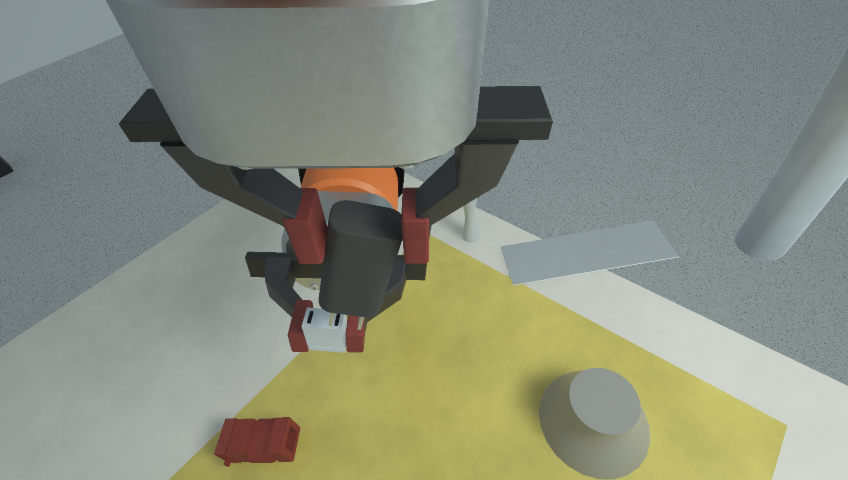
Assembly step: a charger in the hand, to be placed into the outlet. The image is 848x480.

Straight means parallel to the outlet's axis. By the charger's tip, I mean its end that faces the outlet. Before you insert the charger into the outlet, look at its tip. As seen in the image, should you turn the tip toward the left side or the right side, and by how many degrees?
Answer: The right side, 11 degrees
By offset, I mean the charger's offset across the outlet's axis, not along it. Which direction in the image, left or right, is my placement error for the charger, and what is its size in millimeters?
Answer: Right, 9 mm
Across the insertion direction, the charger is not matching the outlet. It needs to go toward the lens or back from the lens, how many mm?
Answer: Back from the lens, 10 mm.
